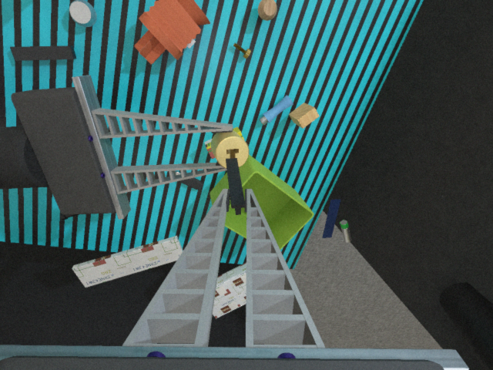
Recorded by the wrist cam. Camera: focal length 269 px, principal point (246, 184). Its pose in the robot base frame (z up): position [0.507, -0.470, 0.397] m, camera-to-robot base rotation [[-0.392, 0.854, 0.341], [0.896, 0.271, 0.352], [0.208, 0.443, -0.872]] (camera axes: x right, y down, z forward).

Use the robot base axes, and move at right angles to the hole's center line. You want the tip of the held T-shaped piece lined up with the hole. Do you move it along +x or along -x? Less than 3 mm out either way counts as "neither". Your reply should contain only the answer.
-x
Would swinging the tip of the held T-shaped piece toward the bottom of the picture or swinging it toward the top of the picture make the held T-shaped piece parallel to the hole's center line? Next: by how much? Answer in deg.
Down, 14°
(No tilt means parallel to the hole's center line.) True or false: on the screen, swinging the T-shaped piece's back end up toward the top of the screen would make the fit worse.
False
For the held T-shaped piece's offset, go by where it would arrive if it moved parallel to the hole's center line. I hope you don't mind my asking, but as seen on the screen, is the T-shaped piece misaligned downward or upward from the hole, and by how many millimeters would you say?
Downward, 3.0 mm
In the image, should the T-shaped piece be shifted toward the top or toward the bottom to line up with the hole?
Toward the top
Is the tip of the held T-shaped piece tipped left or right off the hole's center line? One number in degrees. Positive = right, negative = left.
9
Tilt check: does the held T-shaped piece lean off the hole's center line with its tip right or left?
Right
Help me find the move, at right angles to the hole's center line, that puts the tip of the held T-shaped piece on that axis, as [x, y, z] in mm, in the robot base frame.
[-4.2, 2.0, -0.3]
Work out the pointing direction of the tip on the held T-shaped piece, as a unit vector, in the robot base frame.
[-0.24, -0.03, -0.97]
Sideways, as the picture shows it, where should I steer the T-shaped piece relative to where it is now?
Further right
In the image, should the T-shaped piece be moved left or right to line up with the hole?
Right
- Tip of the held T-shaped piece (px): (231, 162)
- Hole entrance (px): (232, 154)
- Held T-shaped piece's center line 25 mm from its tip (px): (234, 183)
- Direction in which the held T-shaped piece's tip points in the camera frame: [-0.13, -0.64, 0.75]
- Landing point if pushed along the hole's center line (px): (228, 158)
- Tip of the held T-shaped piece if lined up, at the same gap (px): (235, 158)
